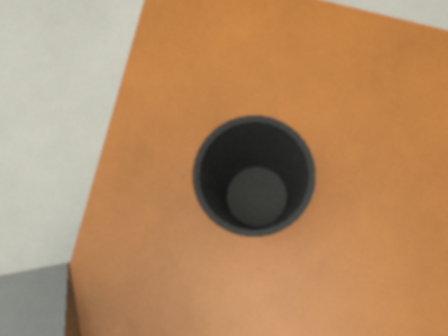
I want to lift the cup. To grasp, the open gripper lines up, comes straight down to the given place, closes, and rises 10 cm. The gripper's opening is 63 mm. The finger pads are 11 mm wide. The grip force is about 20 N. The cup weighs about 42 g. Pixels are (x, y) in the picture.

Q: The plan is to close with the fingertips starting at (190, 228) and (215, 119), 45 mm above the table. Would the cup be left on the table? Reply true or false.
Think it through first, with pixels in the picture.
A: Way in: clear.
The fingers overlap it by 29 mm from their tips.
They only catch its edge, so the first finger pushes it aside.
Answer: true
